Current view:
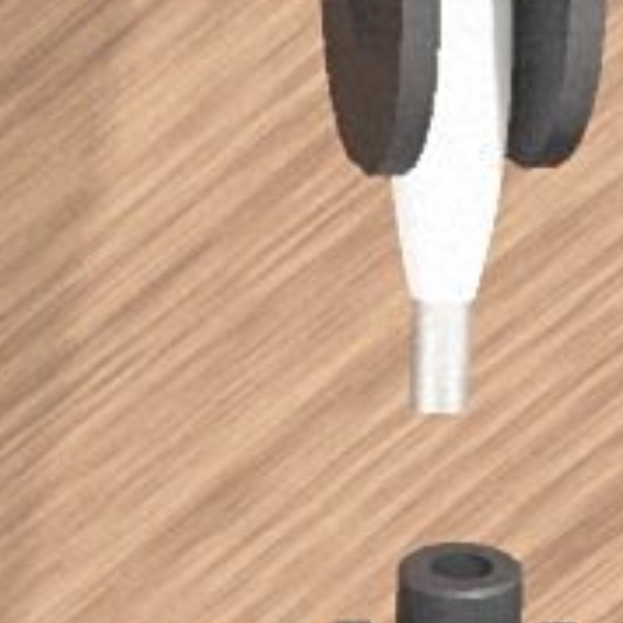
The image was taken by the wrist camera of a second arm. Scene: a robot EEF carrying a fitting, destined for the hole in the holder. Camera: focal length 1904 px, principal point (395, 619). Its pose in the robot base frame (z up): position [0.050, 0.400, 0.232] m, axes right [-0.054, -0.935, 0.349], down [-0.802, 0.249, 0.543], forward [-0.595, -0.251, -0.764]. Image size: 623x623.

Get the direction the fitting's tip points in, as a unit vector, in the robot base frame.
[-0.93, 0.20, 0.32]

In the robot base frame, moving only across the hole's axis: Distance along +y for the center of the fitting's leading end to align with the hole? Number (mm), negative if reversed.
-1.7

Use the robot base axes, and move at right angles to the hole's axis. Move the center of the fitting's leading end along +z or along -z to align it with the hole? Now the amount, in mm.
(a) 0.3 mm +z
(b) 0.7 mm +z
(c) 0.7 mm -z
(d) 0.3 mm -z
b
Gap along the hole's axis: 11.8 mm
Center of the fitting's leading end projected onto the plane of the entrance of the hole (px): (435, 565)

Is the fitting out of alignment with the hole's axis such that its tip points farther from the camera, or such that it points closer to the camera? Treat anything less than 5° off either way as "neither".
Closer

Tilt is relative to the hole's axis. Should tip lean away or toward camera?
away
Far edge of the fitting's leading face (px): (438, 404)
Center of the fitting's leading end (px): (438, 409)
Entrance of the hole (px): (460, 565)
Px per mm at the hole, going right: 14.0
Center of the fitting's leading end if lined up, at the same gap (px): (464, 409)

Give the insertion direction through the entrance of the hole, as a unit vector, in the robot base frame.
[-0.98, 0.12, 0.14]
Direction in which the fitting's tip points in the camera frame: [-0.03, 0.97, 0.26]
